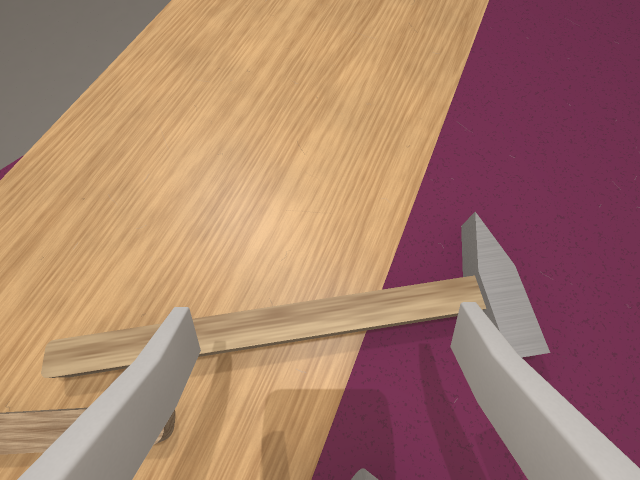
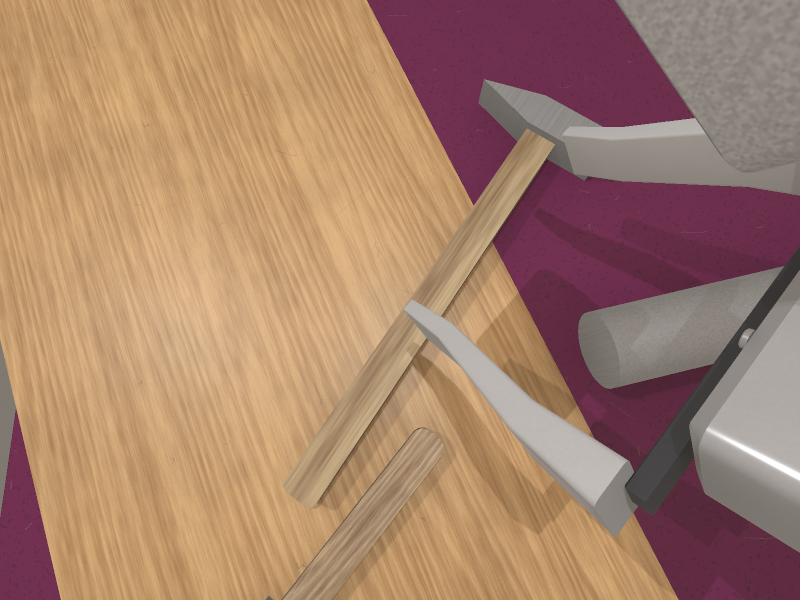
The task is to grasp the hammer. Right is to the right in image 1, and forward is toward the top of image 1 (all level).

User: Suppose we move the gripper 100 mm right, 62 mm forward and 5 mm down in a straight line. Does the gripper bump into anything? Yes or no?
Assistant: No
